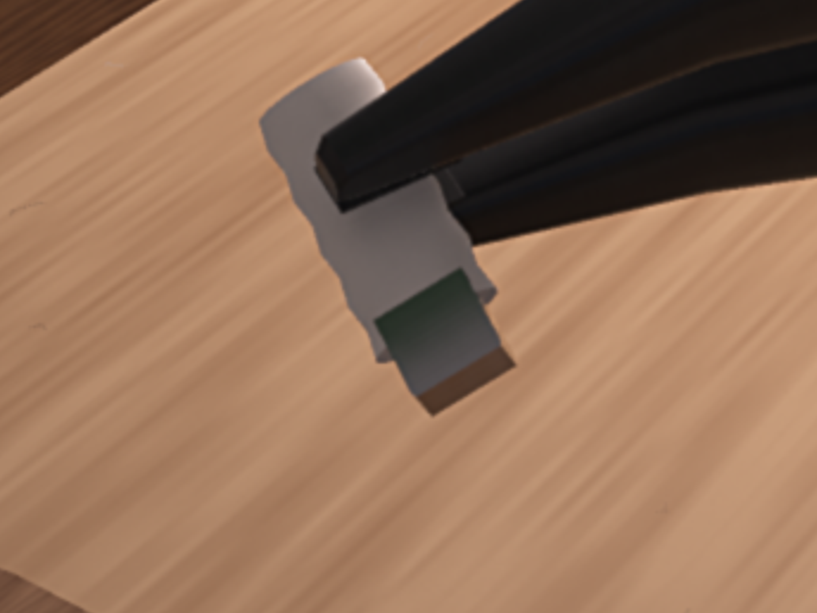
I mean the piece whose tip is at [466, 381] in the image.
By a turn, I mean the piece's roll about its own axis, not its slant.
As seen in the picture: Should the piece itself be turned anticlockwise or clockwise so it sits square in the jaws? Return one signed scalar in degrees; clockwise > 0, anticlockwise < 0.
19
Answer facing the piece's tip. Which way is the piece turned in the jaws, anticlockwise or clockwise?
Anticlockwise
